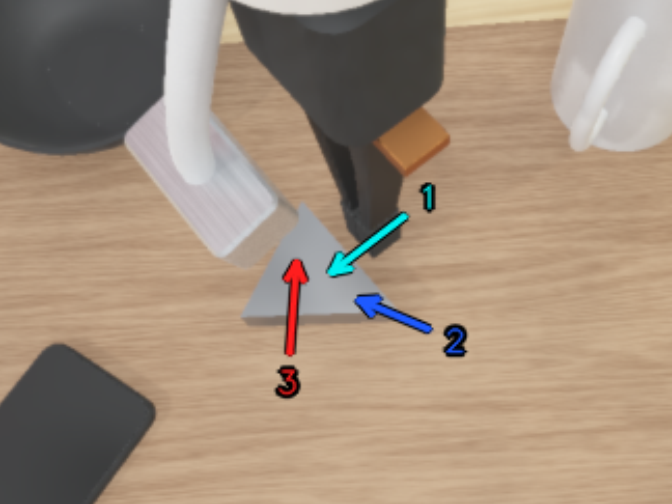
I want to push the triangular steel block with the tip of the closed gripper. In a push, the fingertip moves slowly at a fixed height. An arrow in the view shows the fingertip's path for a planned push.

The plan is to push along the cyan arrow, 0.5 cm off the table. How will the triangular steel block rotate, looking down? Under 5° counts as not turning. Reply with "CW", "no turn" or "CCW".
no turn
